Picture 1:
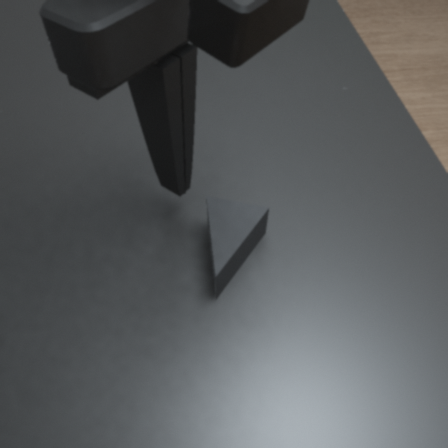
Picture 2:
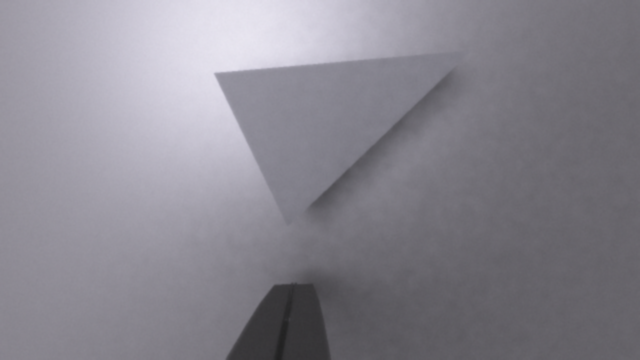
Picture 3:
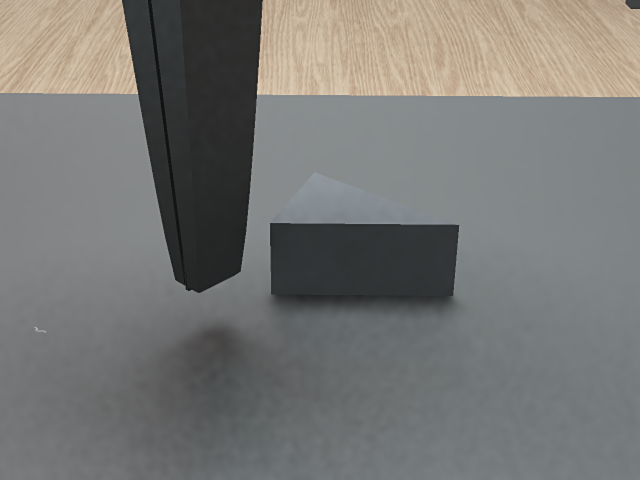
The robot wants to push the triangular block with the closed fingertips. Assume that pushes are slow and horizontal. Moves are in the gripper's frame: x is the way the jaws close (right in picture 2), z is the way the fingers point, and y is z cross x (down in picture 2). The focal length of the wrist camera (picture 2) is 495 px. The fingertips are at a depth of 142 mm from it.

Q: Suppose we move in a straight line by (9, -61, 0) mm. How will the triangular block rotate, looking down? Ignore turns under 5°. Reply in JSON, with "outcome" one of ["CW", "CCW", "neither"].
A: {"outcome": "CW"}

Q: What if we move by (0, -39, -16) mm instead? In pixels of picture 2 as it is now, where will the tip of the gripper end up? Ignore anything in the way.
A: (285, 190)
